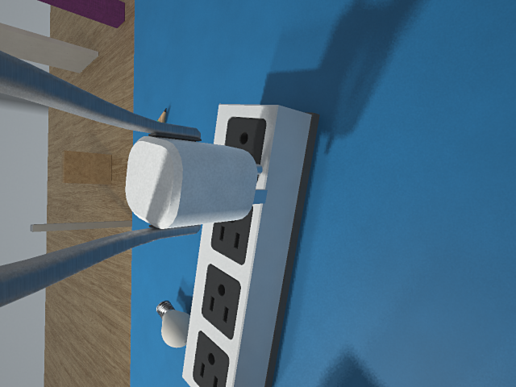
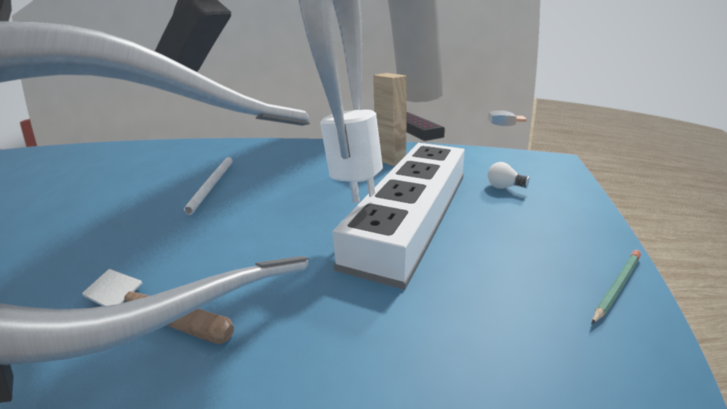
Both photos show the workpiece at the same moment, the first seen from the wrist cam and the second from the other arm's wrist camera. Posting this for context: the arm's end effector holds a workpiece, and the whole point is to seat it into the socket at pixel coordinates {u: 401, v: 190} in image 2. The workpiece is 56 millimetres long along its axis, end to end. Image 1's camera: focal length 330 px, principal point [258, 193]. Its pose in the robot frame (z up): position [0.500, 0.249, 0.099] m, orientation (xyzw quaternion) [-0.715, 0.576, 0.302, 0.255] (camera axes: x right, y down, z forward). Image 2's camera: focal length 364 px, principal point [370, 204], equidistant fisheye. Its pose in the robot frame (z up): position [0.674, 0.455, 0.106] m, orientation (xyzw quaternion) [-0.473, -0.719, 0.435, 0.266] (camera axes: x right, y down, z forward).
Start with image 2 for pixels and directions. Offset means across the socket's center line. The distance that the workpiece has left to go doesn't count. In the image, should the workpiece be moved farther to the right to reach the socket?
Yes
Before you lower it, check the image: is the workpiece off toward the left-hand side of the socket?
Yes
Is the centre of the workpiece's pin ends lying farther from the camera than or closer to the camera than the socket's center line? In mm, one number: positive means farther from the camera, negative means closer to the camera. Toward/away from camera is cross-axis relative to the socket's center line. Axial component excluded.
-17.7
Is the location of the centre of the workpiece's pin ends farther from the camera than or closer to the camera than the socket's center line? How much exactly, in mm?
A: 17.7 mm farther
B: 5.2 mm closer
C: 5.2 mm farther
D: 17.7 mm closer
D
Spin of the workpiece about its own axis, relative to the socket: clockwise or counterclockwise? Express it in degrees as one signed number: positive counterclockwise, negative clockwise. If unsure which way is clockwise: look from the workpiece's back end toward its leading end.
-2
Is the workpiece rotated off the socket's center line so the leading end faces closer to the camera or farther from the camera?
Closer
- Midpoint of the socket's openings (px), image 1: [230, 227]
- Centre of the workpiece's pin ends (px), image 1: [257, 182]
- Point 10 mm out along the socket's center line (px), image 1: [214, 228]
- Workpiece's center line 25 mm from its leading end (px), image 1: [216, 181]
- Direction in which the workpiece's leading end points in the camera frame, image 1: [0.65, -0.02, 0.76]
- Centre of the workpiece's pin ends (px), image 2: [360, 198]
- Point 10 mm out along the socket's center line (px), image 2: [401, 177]
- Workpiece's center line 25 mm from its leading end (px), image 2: [354, 162]
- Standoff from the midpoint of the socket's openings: 3.9 mm
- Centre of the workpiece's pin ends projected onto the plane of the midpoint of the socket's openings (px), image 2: [360, 203]
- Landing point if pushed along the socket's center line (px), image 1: [263, 182]
